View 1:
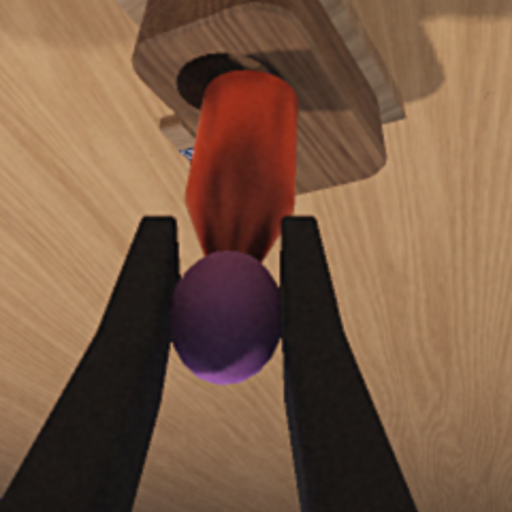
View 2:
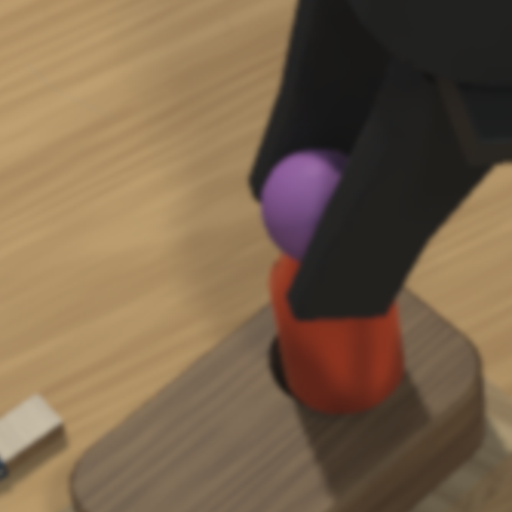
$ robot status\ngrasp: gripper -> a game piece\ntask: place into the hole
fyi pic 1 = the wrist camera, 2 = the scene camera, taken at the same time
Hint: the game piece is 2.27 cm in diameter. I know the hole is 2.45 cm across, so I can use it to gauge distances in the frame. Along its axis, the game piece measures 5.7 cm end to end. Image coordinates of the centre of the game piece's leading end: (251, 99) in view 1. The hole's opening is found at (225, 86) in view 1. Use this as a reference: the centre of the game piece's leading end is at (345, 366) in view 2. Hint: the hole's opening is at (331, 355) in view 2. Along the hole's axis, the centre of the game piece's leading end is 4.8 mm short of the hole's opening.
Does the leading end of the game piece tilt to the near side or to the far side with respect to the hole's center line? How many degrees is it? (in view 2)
Near side, 3°

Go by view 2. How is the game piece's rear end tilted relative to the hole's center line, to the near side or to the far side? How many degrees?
Far side, 3°

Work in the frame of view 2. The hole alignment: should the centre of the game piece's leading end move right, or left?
Left

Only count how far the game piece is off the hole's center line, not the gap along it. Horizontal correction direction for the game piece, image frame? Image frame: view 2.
left

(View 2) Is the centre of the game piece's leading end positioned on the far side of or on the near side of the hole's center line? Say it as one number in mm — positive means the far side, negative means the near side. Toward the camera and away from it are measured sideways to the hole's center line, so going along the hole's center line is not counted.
-6.4

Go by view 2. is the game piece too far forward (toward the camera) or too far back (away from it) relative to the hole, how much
too far forward, 6.4 mm
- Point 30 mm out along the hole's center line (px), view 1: (214, 200)
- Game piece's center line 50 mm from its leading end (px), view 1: (224, 333)
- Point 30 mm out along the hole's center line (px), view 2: (318, 262)
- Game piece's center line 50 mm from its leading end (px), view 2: (316, 196)
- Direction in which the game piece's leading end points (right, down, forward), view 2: [0.08, 0.63, 0.77]
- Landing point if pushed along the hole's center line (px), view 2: (347, 380)
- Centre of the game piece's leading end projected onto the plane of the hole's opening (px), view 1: (252, 84)
